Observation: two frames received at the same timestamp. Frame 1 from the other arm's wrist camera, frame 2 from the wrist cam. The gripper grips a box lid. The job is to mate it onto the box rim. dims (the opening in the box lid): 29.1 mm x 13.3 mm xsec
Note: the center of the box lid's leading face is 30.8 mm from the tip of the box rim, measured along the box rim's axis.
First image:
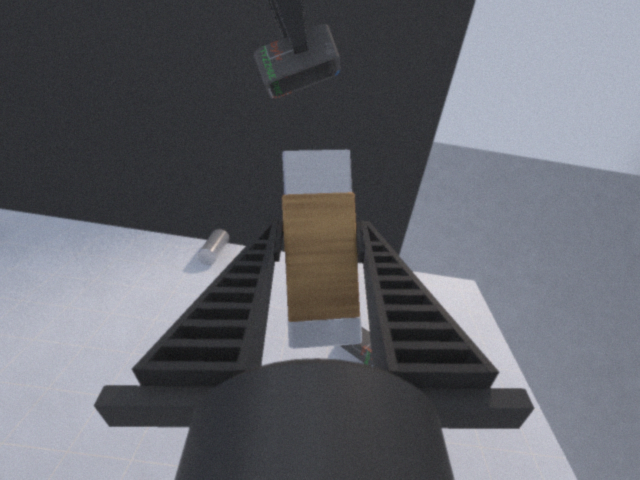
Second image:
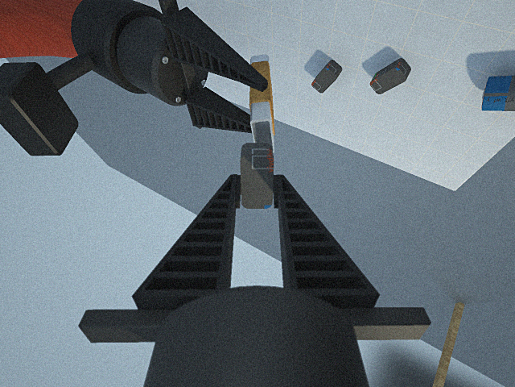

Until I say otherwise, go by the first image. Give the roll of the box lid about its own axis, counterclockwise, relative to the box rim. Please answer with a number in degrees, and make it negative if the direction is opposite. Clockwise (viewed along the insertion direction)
-8

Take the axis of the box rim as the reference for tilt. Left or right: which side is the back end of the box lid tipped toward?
Left

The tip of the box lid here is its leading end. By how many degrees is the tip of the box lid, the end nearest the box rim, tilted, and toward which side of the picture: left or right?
17° to the right

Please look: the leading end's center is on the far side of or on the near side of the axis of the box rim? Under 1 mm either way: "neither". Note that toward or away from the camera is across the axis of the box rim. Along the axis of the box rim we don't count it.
near side

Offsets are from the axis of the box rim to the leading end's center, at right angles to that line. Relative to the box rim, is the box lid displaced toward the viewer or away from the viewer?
Toward the viewer

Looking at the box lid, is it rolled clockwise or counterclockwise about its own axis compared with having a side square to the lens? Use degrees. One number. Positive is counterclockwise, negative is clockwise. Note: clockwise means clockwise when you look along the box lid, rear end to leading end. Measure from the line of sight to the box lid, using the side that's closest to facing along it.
4

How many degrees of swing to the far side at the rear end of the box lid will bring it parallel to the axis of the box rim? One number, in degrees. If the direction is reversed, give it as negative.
-2

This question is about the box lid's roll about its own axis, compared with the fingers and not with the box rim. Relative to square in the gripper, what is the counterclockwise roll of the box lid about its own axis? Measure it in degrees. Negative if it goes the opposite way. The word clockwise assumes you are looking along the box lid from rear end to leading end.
0
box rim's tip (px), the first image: (315, 154)
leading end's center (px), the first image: (304, 78)
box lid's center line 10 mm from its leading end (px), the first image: (295, 56)
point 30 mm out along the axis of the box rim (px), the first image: (312, 84)
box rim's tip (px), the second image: (262, 137)
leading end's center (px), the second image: (256, 169)
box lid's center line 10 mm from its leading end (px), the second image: (257, 179)
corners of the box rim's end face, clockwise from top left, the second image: (249, 120), (270, 118), (274, 153), (256, 155)
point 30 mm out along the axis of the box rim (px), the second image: (263, 172)
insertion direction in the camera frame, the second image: [-0.01, -0.77, 0.64]
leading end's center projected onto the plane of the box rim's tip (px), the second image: (256, 133)
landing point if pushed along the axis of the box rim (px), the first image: (307, 152)

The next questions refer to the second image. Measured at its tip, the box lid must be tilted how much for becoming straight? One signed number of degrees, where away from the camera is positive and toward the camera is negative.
-17°
